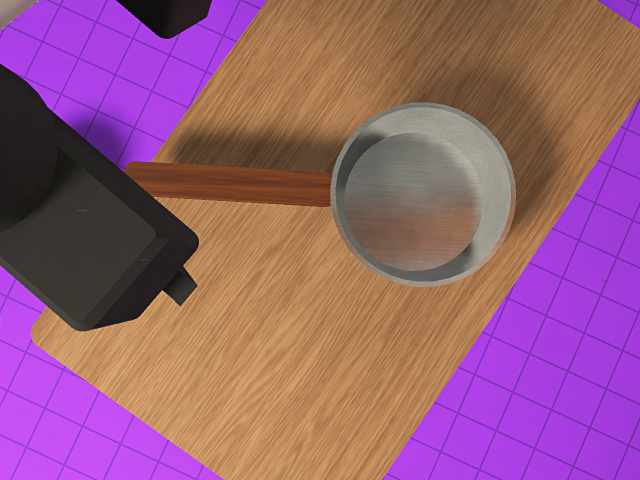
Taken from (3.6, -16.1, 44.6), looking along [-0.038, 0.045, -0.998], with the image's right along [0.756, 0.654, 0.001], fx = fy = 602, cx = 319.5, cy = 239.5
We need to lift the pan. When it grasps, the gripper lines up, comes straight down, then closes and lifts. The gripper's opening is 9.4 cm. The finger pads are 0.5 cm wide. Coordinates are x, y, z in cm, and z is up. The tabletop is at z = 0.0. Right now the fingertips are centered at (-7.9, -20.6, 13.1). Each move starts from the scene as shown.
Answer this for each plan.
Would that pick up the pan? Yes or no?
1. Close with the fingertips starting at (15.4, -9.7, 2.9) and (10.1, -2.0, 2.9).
No
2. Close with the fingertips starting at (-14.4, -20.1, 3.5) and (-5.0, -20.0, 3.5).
No
